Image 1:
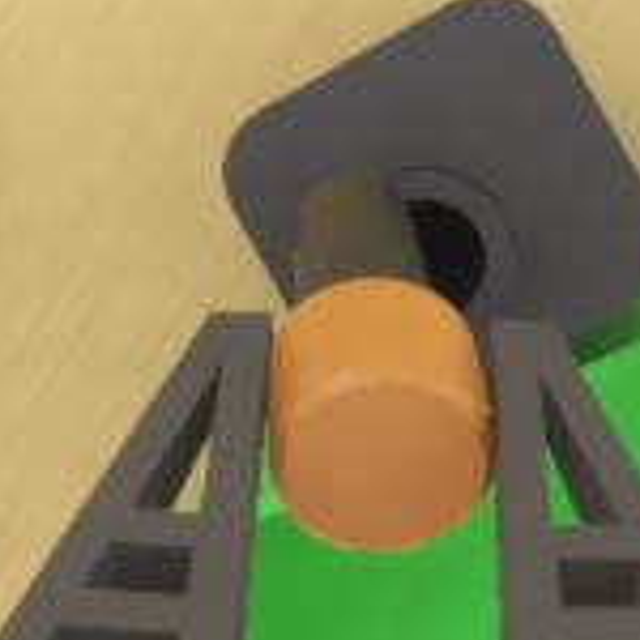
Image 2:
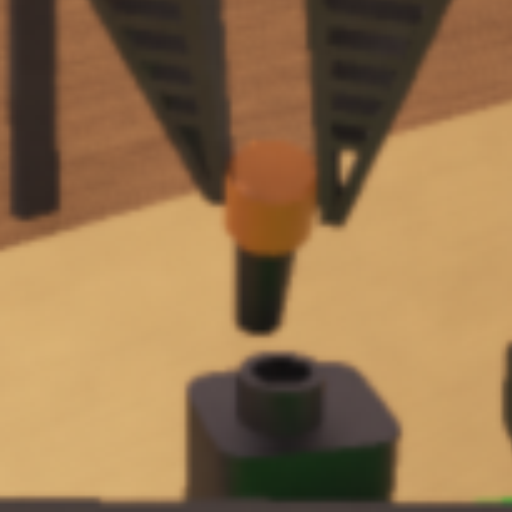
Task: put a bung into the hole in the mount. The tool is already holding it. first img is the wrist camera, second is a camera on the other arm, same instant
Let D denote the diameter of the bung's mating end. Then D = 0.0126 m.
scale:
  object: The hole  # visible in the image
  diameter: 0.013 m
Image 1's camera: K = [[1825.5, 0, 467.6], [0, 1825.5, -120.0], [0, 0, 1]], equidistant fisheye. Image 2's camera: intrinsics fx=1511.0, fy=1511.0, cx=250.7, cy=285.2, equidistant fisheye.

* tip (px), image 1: [353, 221]
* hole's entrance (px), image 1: [423, 260]
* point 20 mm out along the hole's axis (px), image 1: [415, 281]
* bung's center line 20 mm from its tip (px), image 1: [366, 321]
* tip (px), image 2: [258, 317]
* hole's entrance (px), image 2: [281, 370]
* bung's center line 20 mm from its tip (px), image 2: [265, 251]
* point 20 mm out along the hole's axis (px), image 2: [285, 283]
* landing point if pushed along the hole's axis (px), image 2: [256, 356]
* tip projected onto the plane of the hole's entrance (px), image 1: [360, 214]

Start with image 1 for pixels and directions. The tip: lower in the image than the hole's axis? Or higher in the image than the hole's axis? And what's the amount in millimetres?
higher, 4.7 mm

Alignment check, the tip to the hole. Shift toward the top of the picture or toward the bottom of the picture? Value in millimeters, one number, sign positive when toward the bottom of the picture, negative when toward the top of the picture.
4.7

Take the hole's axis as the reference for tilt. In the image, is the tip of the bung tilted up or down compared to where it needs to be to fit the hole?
up

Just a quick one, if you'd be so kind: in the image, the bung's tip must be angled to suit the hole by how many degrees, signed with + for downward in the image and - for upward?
+22°

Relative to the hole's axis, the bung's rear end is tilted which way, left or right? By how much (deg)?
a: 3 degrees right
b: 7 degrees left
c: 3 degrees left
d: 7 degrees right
d

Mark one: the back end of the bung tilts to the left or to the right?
right

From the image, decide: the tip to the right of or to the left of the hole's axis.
left

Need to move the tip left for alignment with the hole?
no
